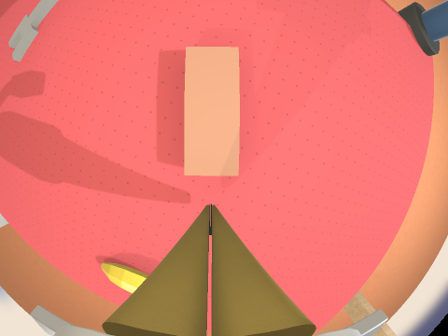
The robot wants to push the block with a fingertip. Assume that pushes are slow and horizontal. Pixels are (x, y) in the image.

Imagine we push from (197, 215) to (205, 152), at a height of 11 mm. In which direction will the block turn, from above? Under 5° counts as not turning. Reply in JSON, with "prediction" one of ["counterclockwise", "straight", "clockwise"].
{"prediction": "straight"}

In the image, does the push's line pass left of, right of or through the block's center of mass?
Through it

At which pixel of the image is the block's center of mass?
(211, 110)

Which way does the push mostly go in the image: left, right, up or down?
up
